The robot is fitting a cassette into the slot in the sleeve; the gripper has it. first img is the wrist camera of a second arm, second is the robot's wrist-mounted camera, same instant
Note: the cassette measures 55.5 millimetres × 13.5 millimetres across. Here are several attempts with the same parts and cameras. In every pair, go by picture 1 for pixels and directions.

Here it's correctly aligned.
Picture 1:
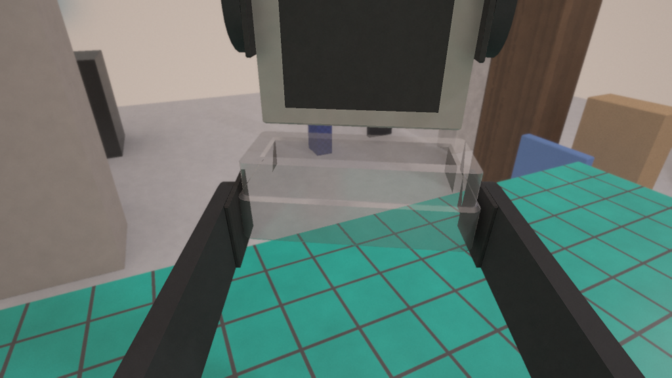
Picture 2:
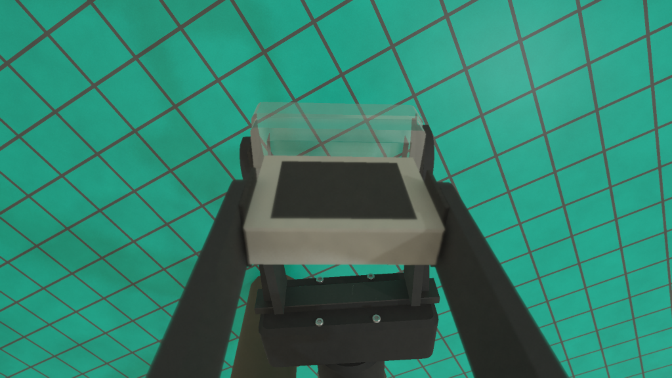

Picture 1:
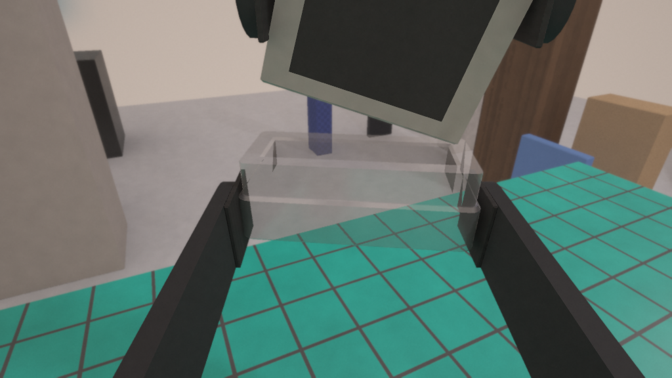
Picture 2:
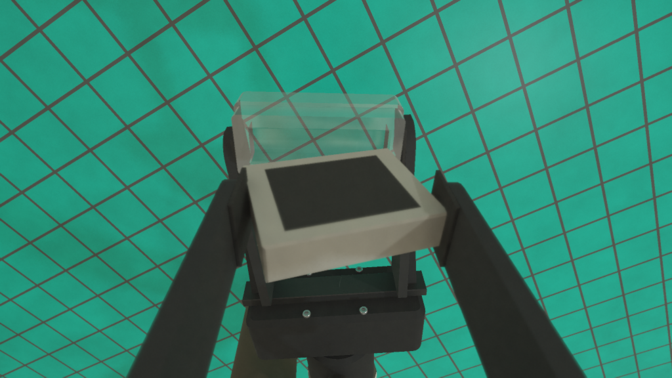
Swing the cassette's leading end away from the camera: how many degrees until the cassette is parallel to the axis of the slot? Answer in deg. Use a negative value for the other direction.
-1.9
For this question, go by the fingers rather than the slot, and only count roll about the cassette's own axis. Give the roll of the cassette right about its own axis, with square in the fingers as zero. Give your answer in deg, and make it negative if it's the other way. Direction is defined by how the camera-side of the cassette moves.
-0.2
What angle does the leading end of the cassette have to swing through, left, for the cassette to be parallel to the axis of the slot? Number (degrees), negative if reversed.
-16.5
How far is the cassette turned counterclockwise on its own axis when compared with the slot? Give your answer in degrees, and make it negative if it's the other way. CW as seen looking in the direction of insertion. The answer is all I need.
0.0
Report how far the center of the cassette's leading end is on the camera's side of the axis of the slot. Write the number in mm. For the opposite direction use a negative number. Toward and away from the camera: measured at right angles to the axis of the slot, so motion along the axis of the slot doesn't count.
3.1
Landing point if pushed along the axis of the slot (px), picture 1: [359, 153]

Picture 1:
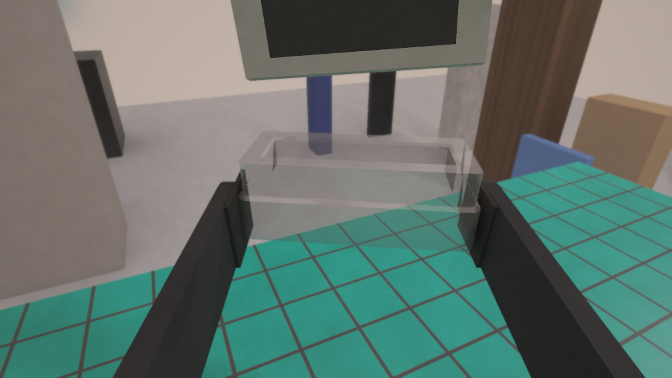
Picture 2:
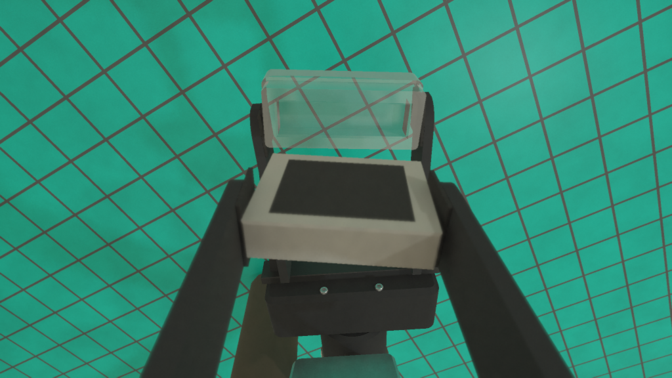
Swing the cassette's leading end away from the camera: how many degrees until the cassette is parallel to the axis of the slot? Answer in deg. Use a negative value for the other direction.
0.4
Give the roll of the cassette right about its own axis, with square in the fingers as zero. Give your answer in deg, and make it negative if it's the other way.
0.0
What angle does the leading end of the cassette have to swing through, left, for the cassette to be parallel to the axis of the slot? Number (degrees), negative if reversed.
5.2
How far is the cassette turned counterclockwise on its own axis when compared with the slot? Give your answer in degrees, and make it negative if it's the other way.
0.0
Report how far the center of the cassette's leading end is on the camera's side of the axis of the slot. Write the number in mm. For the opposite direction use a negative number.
10.9
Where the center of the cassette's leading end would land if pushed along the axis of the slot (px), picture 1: [358, 164]

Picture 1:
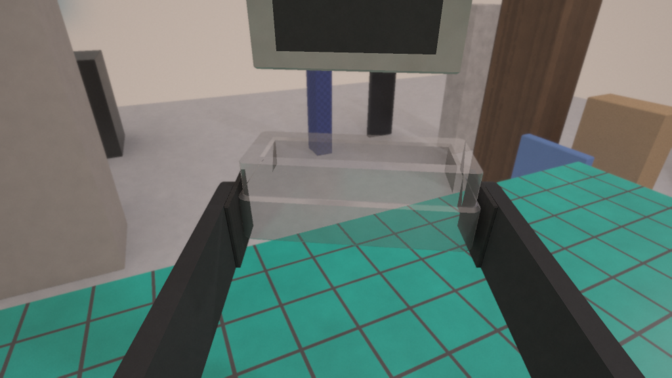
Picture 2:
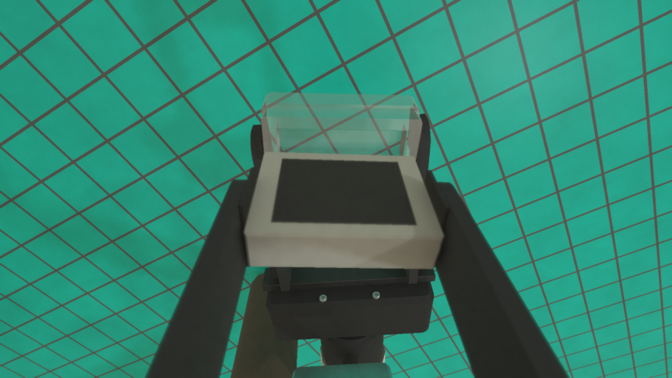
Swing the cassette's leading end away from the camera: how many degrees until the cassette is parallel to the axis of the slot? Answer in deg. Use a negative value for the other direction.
-2.1
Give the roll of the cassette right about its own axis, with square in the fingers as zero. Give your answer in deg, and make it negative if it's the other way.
-0.9
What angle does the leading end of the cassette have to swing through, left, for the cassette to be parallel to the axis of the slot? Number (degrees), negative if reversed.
0.2
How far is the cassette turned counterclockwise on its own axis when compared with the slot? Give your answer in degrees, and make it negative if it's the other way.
-0.9
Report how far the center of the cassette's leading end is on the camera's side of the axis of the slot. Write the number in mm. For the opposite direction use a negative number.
-3.2
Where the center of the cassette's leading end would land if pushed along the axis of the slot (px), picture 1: [353, 145]

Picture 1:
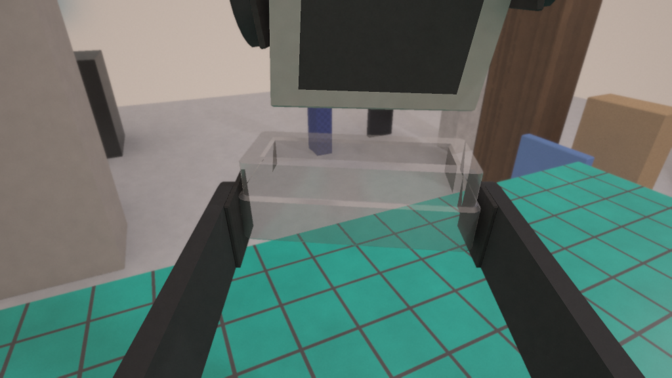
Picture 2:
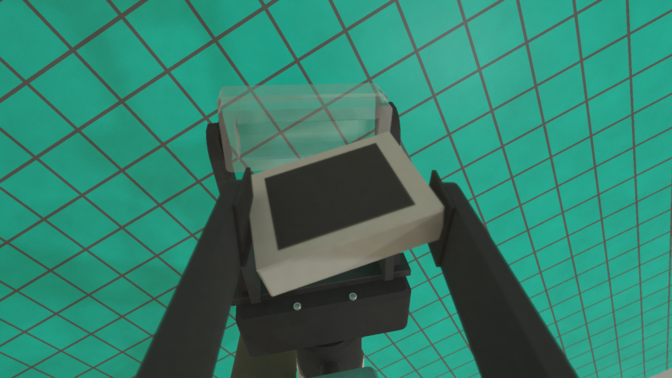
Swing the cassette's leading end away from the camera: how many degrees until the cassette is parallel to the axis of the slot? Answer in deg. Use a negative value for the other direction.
-6.0
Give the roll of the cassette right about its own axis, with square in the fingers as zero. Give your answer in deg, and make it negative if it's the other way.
13.1
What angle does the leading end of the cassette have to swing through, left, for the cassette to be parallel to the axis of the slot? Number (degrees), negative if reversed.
-5.3
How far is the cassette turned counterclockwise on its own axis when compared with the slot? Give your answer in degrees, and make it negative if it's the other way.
14.3
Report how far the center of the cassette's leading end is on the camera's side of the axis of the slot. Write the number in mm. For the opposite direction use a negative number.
3.6
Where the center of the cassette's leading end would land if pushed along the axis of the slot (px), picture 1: [368, 154]
